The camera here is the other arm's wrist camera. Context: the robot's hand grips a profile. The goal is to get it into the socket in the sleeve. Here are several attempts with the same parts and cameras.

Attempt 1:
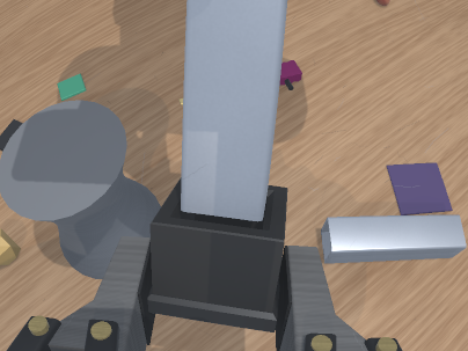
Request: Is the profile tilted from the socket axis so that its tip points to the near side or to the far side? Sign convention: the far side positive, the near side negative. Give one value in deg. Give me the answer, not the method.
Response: 0
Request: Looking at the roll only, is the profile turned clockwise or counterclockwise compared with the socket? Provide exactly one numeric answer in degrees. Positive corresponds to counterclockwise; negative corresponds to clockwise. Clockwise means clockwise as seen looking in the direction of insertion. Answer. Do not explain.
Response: 0
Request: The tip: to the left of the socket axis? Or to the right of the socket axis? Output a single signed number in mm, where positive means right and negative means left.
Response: 0.0
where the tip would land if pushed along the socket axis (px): (226, 202)

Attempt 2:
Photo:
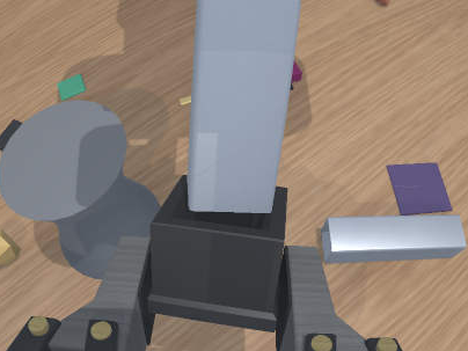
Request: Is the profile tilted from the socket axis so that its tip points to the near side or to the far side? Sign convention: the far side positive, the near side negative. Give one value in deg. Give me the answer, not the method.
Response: 2
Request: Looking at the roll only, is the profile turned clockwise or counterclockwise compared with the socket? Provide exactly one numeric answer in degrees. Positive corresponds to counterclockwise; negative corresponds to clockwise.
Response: 15
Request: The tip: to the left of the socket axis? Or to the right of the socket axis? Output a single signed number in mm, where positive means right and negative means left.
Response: 0.0
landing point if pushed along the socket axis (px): (226, 202)

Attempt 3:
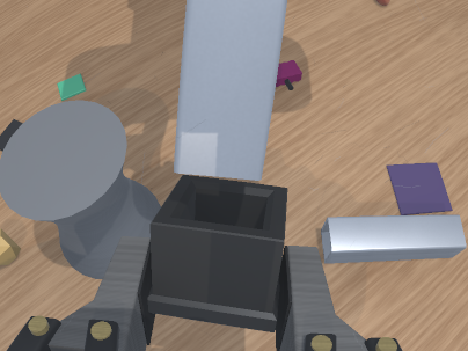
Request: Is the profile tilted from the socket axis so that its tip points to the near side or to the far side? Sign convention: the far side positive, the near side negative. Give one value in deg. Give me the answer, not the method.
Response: -1
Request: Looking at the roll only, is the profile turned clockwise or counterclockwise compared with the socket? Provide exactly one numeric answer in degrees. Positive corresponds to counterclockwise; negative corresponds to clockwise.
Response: 11
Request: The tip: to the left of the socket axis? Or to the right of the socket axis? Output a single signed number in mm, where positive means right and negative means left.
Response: -3.0
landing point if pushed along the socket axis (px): (214, 203)
